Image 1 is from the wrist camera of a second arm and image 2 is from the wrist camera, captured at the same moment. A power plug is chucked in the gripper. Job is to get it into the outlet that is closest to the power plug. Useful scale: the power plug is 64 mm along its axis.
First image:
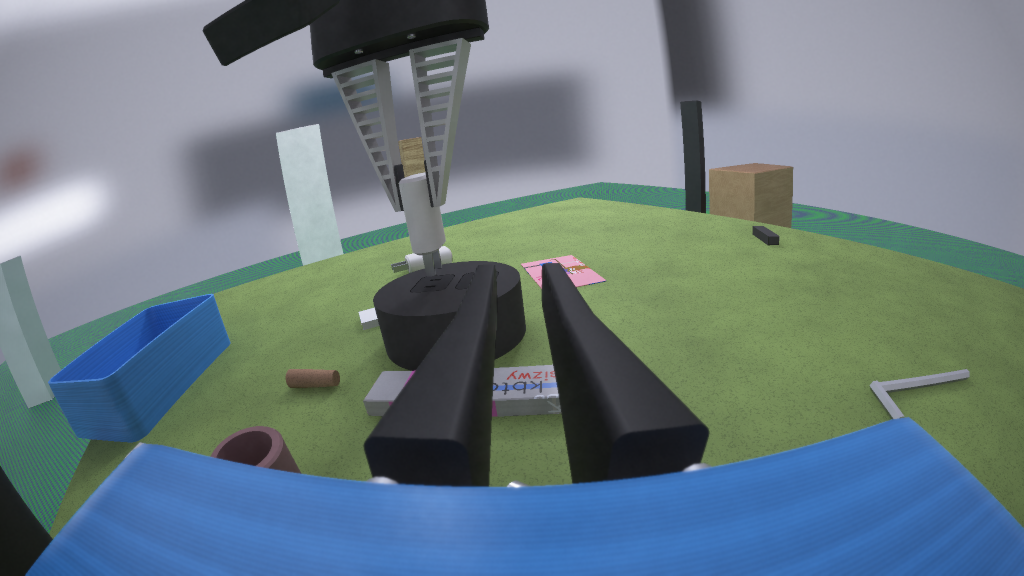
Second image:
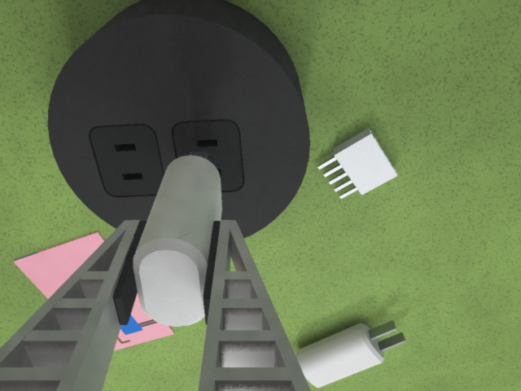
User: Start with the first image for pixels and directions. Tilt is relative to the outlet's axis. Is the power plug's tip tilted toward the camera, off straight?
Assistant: No.
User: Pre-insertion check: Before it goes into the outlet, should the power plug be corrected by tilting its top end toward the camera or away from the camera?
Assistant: Its top end should be tilted 2° away from the camera.
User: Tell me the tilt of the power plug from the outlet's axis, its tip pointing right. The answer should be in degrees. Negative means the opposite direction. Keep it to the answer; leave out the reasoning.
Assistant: +1
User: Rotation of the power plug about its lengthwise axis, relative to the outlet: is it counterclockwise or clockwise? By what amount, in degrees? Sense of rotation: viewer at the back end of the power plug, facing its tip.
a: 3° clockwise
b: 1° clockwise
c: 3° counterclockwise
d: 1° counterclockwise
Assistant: a
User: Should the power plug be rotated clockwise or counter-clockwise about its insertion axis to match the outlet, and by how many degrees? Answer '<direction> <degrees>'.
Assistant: counter-clockwise 3
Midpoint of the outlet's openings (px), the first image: [432, 283]
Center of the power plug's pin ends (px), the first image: [434, 272]
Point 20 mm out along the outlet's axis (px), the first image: [427, 254]
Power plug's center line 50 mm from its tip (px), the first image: [420, 198]
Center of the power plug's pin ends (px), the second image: [200, 168]
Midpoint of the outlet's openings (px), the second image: [209, 158]
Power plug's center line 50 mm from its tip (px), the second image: [179, 253]
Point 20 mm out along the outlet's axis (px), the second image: [203, 186]
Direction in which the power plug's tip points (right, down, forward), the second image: [0.00, -0.52, 0.86]
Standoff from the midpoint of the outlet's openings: 7.3 mm
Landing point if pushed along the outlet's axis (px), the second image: [202, 159]
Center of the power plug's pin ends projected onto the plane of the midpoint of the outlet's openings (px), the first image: [436, 282]
